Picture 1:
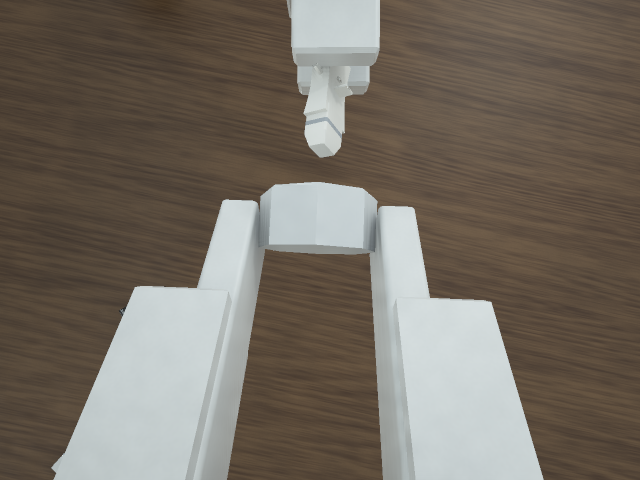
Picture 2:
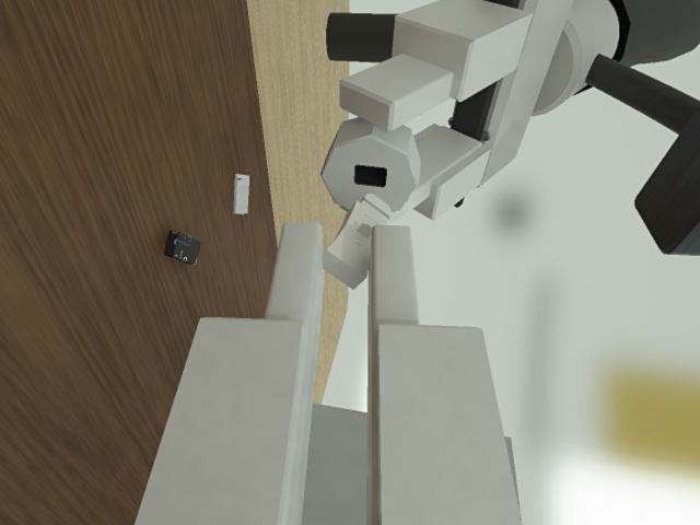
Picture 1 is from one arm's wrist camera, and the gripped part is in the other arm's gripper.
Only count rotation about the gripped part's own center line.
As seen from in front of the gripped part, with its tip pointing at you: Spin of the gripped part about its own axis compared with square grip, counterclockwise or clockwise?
counterclockwise
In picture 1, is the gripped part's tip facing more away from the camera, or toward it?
toward
